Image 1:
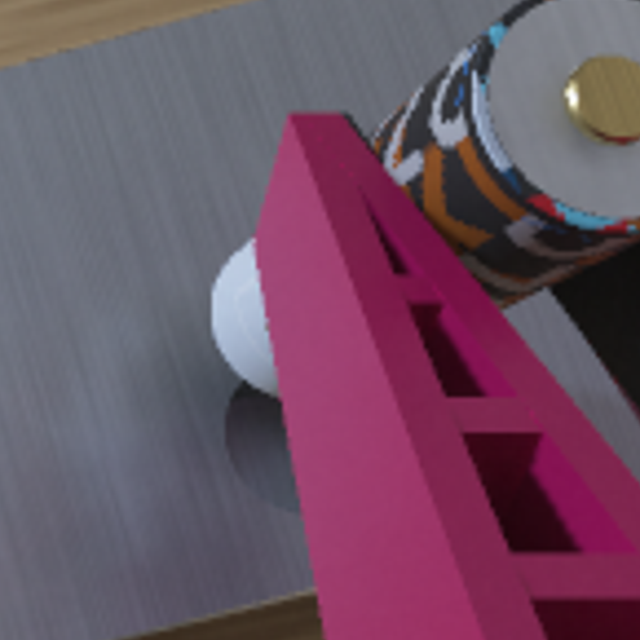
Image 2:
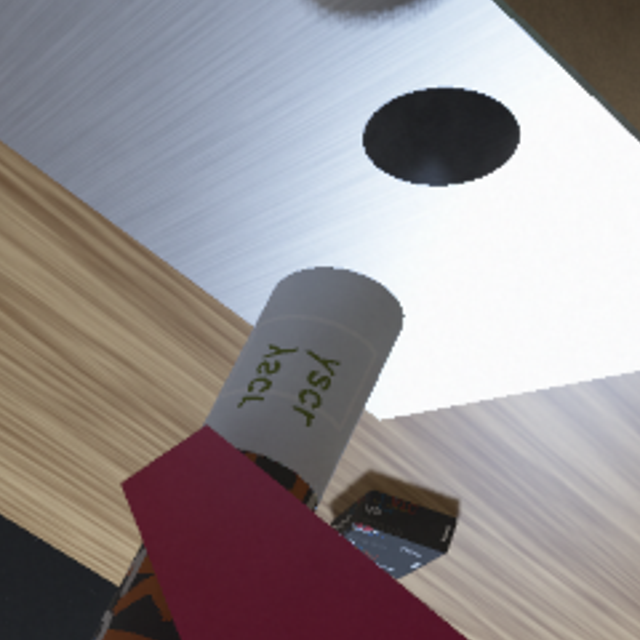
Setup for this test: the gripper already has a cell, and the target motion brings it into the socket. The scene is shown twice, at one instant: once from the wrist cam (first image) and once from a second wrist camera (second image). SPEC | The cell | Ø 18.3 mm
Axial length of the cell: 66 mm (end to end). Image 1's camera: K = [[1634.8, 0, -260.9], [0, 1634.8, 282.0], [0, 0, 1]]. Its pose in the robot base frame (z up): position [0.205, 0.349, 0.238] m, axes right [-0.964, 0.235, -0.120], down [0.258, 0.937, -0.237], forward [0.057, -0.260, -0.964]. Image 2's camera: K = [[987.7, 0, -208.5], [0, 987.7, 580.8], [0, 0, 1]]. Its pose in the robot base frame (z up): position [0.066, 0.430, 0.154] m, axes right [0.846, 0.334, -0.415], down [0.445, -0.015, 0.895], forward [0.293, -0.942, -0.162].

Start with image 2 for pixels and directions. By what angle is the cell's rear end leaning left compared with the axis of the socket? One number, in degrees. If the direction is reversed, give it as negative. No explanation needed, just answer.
+4
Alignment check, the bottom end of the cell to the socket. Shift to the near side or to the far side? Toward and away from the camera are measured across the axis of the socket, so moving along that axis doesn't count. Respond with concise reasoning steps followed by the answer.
Image 2: tip at [336, 309], socket at [438, 139]
Image 1: tip at [295, 317], socket at [307, 434]
Let g be the gap along the axis, d the offset away from image 2's camera, and s the offset to the right in image 2
s ≈ -4.6 mm
In image 2 it looks 23.5 mm out along the axis: 0.76 g + 0.65 d + 0.01 s = 23.5
In image 1 it looks -10.6 mm across the axis (down is positive): -0.93 d + 0.36 s = -10.6
Solving: g = 22.8 mm, d = 9.6 mm
So: Near side
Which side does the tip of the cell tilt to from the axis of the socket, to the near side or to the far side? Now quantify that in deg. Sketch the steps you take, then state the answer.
If it were straight, the cell would be seen about 57° from end-on
It's seen about 52° from end-on
Its rear end leans 57 - 52 = 5° to the near side, so its tip points to the far side
So: 5 degrees to the far side
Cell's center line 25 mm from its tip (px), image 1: [384, 256]
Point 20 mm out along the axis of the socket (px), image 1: [347, 406]
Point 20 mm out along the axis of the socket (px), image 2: [392, 260]
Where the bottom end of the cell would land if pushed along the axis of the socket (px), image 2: [385, 180]
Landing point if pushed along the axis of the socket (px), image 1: [255, 358]
